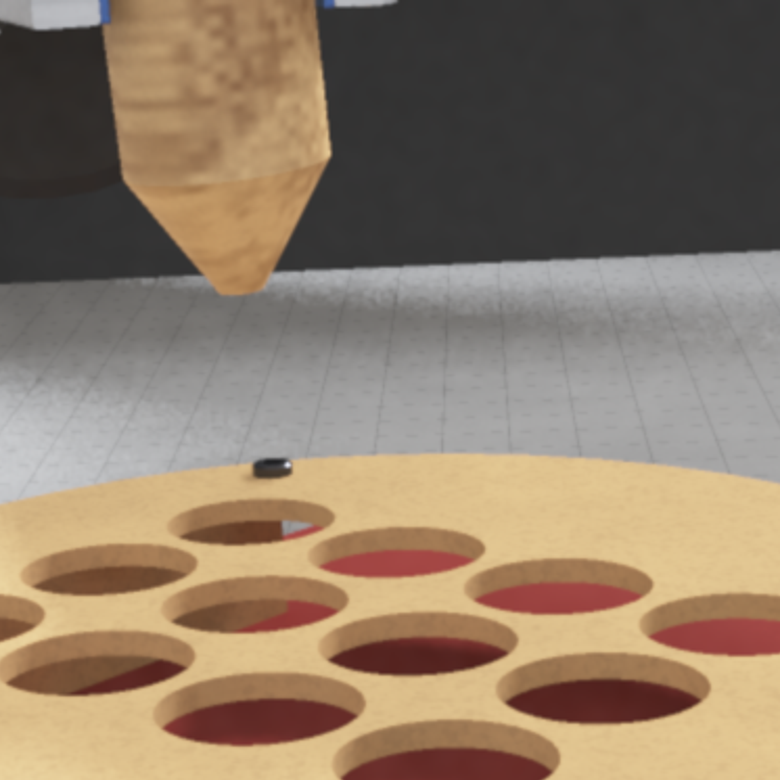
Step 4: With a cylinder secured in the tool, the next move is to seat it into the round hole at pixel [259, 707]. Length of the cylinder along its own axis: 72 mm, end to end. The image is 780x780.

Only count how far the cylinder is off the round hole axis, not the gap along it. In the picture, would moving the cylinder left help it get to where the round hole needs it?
Yes
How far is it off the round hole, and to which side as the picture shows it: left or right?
0.9 mm to the right
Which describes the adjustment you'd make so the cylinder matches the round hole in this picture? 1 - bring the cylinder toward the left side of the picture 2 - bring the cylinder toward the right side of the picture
1
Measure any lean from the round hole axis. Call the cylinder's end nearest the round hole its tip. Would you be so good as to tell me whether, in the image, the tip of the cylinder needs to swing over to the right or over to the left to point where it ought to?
It needs to swing 3.3° over to the left.
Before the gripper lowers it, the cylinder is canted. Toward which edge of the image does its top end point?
Left
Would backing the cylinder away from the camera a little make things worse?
Yes
